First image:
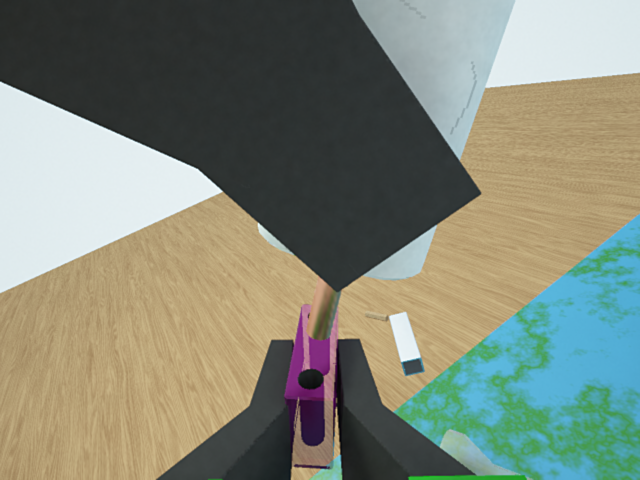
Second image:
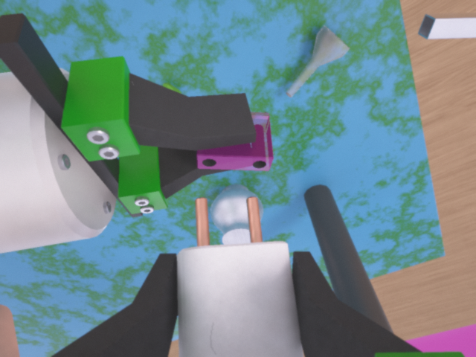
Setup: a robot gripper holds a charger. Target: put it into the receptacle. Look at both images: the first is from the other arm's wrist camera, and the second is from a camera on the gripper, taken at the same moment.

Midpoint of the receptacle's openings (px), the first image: (315, 344)
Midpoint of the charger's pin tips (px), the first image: (329, 306)
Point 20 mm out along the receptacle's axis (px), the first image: (312, 268)
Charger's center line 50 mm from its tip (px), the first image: (400, 22)
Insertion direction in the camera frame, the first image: [0.02, 0.87, 0.48]
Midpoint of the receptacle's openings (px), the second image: (234, 163)
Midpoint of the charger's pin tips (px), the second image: (227, 198)
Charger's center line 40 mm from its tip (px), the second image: (236, 319)
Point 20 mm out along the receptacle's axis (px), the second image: (235, 212)
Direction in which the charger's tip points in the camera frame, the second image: [-0.09, -0.94, 0.31]
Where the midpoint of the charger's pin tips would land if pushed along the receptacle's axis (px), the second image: (227, 168)
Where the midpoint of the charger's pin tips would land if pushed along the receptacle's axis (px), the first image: (329, 354)
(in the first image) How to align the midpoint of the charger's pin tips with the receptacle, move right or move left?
Left
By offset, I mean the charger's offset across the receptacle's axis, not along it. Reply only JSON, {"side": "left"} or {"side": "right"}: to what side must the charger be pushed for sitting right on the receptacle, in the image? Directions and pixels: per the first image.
{"side": "left"}
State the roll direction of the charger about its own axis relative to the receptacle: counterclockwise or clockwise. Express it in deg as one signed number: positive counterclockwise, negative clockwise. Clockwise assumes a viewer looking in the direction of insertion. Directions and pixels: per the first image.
-10
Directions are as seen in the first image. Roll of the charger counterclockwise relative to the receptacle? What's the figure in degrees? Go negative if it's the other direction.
-10
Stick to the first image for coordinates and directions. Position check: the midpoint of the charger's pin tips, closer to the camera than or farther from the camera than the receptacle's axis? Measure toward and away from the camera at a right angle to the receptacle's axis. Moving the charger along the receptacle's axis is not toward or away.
Closer
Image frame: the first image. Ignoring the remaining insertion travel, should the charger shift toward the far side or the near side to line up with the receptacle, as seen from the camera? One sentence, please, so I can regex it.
It should shift toward the far side.
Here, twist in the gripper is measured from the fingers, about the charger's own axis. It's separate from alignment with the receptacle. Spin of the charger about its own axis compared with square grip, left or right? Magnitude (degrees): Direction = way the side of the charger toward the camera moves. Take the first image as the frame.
Left, 16 degrees
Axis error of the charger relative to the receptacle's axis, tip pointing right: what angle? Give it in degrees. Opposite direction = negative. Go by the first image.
-12
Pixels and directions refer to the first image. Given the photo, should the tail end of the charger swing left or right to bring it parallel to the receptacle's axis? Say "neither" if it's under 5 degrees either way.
Left
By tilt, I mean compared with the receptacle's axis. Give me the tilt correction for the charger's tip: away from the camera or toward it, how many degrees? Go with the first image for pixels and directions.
Away from the camera, 4°
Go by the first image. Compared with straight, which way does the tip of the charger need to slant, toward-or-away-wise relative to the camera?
Away from the camera
